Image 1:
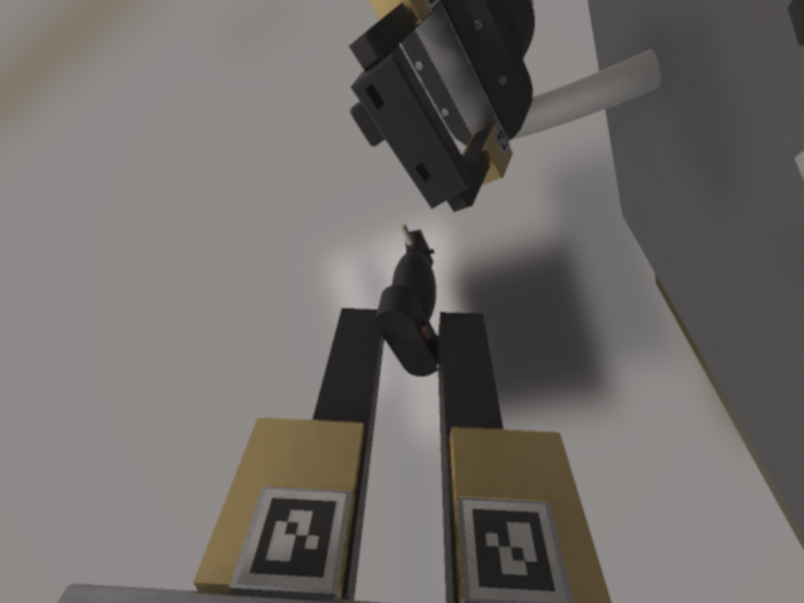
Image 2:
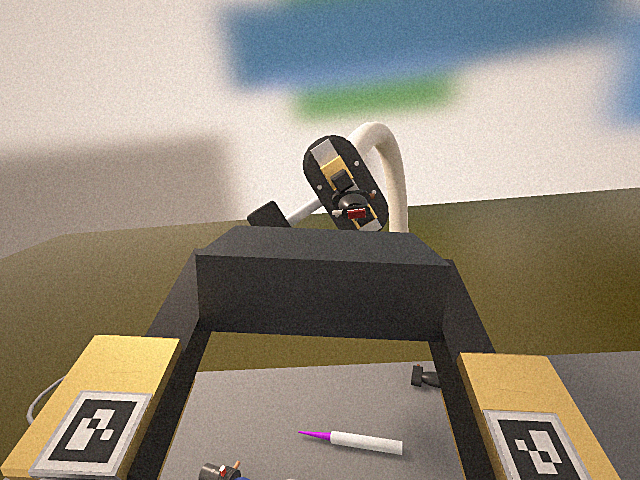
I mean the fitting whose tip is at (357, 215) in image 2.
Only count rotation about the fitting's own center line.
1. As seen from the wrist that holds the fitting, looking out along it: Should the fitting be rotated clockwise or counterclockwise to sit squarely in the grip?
Clockwise

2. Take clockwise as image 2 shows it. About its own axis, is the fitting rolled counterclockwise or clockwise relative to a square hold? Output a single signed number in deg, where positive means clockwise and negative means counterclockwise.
26

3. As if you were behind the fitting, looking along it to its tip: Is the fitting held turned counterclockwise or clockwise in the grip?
Counterclockwise

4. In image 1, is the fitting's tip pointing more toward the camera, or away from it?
Away
